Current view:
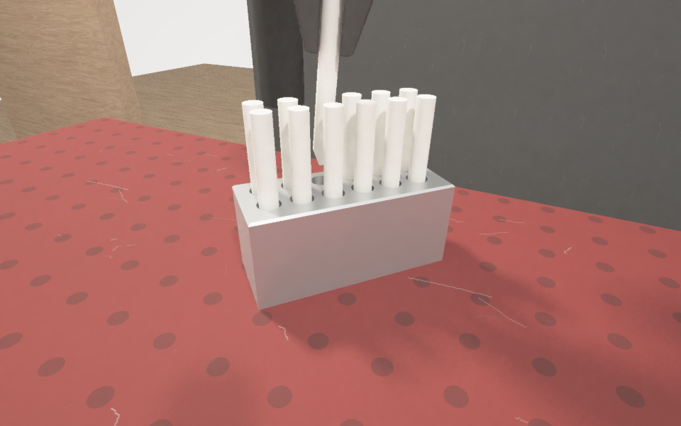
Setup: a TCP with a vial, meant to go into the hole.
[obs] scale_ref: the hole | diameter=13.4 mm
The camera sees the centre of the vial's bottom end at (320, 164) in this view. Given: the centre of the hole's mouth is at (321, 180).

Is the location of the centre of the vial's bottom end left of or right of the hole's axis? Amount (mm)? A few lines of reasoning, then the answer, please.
Leading end at (320, 164), hole at (321, 180)
Gap along the axis ≈ 9.7 mm
Pushed straight in, it lands at (321, 179)
Its miss has a component of 0.7 px left
Scale that way ≈ 1.65 px/mm
Offset = 0.7 / 1.65 = 0.4 mm
=> Left, 0.4 mm
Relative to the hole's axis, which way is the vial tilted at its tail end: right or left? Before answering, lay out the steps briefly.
Leading end at (320, 164)
50 mm back along its center line: (327, 77)
If it were straight, that would be at (319, 76)
The difference has a component of 7.4 px right
At about 1.89 px/mm, that's 7.4 / 1.89 = 3.9 mm
Its tail end leans asin(3.9 / 50) = 4° that way, so its leading end points left
=> Right
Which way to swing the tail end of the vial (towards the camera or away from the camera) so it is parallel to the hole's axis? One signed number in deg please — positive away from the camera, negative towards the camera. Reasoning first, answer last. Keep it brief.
If it were straight, the vial would be seen about 68° from end-on
It's seen about 66° from end-on
Its tail end leans 68 - 66 = 2° towards the camera, so its leading end points away from the camera
=> 2
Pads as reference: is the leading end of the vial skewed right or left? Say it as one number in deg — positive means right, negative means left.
0
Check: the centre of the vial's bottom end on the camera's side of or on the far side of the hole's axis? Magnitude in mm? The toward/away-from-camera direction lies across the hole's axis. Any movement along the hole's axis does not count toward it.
Far side, 1.7 mm
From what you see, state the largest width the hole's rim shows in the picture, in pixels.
22 px
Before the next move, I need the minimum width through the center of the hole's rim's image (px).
9 px
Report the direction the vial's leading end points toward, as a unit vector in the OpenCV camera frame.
[-0.09, 0.85, 0.52]
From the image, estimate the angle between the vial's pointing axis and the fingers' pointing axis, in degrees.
0°
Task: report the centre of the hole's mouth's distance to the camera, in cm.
23.1 cm
